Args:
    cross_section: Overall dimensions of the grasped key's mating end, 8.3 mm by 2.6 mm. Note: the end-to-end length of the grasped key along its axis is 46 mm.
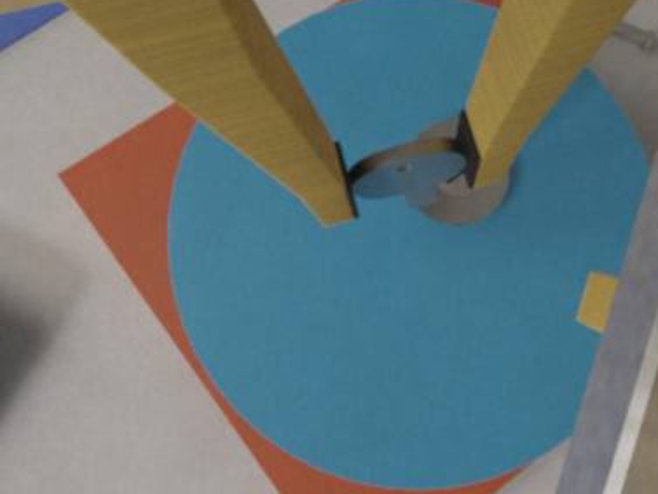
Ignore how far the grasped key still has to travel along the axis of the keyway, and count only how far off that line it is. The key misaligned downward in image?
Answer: Yes

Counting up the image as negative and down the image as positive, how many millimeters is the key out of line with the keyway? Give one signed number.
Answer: +10 mm

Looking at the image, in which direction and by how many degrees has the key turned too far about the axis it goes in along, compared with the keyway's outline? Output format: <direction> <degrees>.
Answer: clockwise 21

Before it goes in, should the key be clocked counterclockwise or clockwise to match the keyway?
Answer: counterclockwise

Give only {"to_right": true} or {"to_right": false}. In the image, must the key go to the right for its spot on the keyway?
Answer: {"to_right": true}

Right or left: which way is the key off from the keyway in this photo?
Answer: It's off to the left.

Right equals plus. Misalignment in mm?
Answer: -11 mm

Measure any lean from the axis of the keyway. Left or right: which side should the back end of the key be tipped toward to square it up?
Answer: Right

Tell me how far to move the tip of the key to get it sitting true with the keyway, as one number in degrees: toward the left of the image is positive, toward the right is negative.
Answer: 14°

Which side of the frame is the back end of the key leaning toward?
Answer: Left

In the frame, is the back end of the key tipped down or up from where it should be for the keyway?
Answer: up

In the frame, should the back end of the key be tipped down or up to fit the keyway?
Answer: down
